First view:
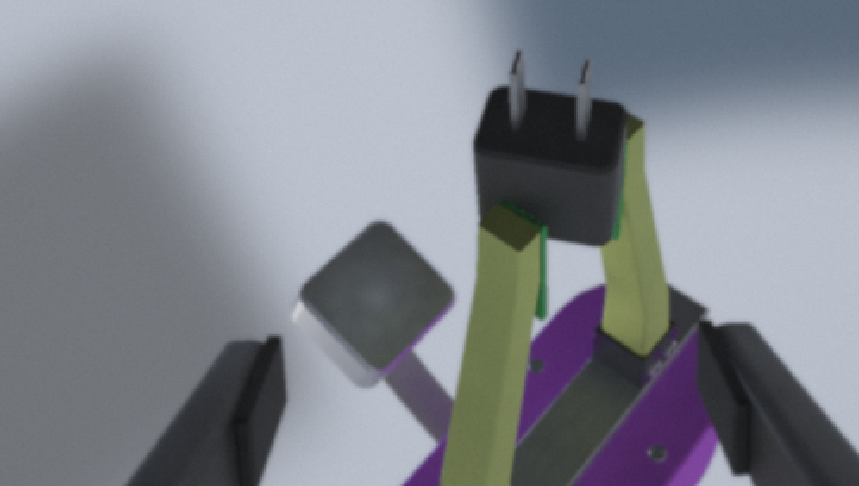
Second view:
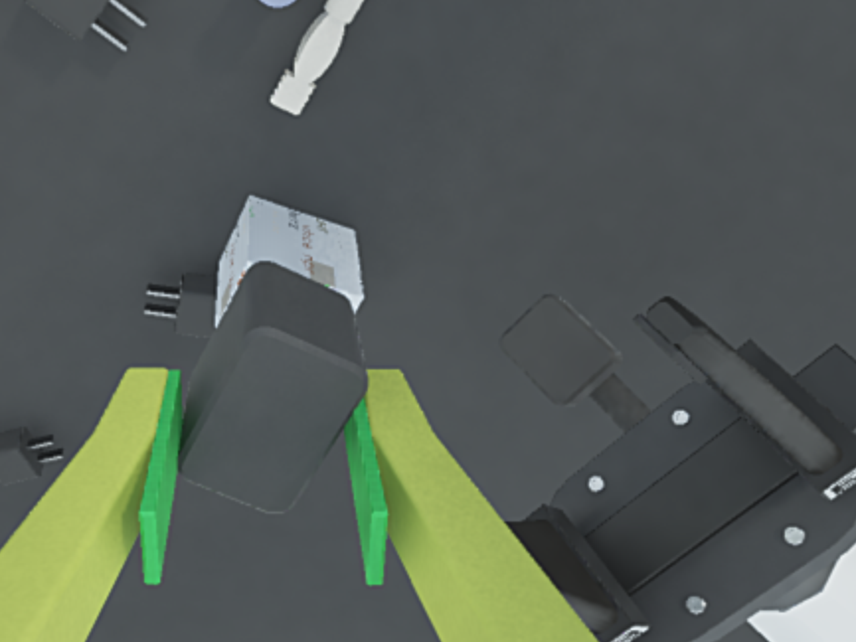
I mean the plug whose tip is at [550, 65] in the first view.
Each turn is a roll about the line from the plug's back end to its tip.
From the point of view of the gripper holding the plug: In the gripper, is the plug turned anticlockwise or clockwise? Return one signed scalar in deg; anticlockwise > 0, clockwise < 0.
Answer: -26
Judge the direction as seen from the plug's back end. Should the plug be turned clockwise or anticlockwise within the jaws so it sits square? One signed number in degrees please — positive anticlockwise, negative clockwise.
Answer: 26
